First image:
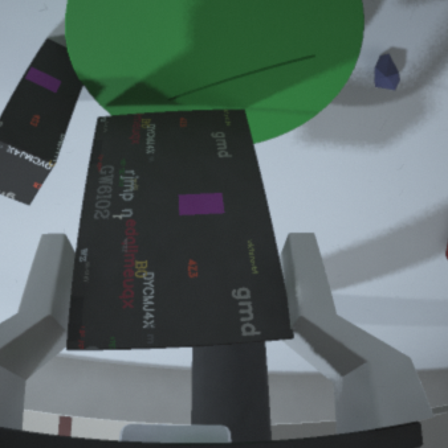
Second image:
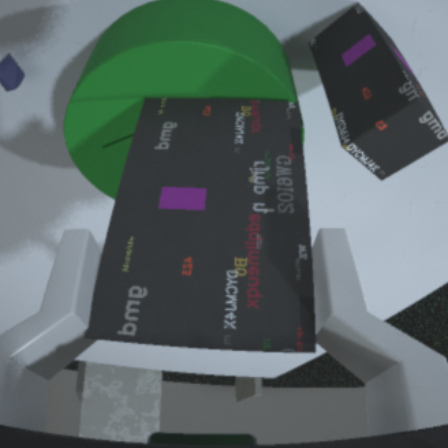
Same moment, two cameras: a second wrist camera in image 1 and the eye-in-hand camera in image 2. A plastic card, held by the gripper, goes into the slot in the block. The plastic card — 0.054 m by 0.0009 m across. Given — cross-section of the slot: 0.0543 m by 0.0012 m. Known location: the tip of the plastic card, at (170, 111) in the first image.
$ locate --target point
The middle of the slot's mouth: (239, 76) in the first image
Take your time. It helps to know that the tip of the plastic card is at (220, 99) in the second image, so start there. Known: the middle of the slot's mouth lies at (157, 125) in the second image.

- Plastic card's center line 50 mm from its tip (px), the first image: (174, 220)
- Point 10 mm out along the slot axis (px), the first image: (242, 92)
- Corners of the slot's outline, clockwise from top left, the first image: (170, 97), (312, 54), (312, 57), (171, 100)
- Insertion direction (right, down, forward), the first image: [0.00, -0.86, 0.51]
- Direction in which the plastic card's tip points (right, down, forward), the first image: [-0.06, -0.85, 0.52]
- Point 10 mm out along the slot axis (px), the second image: (155, 143)
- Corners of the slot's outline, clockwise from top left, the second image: (103, 145), (219, 101), (221, 104), (105, 147)
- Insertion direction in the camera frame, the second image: [0.00, -0.86, 0.51]
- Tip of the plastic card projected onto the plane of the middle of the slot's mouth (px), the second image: (220, 94)
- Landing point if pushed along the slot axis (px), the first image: (171, 107)
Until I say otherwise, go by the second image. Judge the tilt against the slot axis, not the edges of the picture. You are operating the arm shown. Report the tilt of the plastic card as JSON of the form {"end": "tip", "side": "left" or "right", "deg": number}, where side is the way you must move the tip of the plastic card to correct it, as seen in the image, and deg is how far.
{"end": "tip", "side": "left", "deg": 3}
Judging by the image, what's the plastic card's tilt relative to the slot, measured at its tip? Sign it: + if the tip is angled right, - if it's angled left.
3°
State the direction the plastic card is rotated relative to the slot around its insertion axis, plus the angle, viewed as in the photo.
clockwise, 23°
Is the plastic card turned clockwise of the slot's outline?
Yes.
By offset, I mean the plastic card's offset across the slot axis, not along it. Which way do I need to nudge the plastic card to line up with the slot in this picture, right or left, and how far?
Left, 21.9 mm
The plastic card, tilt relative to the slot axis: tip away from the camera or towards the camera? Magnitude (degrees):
Towards, 1 degree
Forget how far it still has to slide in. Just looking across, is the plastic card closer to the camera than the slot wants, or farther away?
closer
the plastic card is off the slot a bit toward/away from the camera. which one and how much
toward, 17.3 mm
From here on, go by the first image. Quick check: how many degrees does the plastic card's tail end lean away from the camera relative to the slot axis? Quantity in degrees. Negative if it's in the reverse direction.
-1
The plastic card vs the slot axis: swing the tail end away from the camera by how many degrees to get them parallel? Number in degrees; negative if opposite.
1
